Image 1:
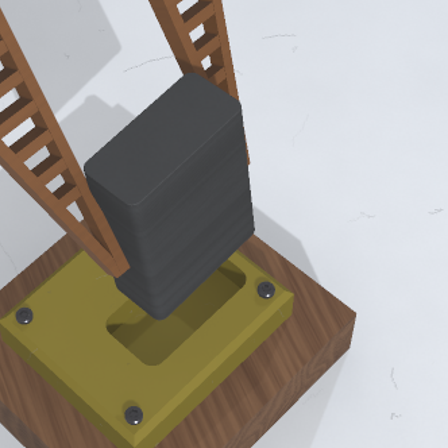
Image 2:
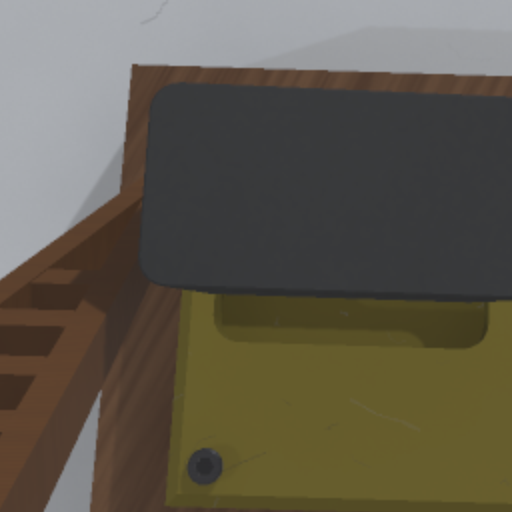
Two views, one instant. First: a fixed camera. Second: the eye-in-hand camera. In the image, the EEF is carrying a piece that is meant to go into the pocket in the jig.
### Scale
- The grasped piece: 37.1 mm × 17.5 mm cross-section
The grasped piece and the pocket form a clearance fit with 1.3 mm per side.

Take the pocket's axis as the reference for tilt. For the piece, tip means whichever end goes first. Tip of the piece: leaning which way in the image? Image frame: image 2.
Left

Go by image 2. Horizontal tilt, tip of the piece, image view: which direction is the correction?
Right

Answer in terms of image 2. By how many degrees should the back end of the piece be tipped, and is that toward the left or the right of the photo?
3°, toward the left.

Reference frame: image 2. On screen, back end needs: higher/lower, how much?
Higher, 4°

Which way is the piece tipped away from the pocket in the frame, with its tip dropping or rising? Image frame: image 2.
rising

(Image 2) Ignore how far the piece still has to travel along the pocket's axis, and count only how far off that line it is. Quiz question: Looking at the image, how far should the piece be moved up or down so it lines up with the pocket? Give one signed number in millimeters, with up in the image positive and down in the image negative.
-3 mm

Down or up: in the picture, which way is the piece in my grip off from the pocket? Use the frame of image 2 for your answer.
up
